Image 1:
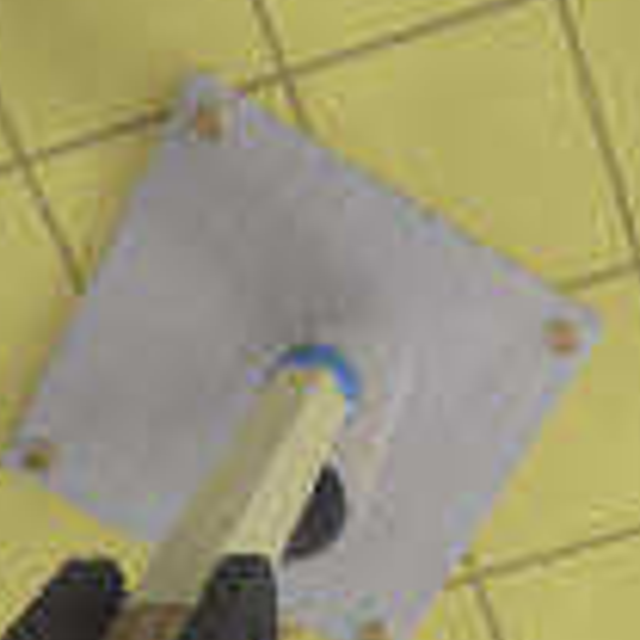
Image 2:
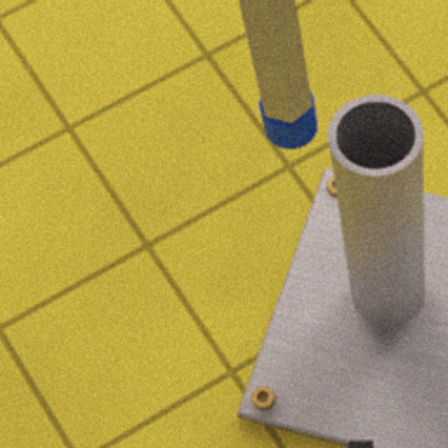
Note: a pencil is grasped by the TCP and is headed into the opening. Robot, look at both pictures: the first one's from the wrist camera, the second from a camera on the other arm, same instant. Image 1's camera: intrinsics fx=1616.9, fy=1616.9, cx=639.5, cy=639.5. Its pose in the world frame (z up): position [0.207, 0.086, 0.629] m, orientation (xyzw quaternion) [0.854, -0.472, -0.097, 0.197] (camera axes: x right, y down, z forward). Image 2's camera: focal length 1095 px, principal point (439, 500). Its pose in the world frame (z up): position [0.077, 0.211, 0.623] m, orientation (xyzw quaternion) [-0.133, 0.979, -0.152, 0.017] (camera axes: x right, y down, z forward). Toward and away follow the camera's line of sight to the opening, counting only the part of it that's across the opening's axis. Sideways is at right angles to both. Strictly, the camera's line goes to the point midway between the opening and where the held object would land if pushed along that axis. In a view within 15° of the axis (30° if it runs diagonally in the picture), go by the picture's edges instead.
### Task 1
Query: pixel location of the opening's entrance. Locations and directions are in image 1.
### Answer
(282, 503)

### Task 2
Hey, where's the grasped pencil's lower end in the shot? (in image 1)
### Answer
(317, 382)

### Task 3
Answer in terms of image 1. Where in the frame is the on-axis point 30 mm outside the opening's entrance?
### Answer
(233, 599)

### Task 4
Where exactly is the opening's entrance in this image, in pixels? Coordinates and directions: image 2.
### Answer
(375, 134)

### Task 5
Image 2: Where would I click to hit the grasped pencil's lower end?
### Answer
(291, 129)

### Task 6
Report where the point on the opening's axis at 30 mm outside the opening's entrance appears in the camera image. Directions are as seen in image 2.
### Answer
(367, 27)

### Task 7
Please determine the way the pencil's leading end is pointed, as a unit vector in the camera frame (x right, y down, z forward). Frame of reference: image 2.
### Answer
[-0.01, 0.30, 0.95]

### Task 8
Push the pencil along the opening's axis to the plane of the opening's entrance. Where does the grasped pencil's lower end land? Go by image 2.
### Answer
(292, 130)

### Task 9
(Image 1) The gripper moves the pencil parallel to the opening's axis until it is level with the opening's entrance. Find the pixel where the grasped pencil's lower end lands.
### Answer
(317, 381)

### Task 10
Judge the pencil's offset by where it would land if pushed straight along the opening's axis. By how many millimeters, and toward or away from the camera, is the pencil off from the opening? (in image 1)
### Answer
16.5 mm toward the camera.

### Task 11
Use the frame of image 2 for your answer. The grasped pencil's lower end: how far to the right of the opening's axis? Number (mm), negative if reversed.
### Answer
-16.4

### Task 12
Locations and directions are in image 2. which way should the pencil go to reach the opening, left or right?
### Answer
right

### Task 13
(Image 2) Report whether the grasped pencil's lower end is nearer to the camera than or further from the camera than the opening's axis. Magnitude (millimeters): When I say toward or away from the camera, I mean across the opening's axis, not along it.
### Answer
3.3 mm further

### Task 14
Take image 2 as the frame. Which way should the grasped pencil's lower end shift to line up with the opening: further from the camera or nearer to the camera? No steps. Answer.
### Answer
Nearer
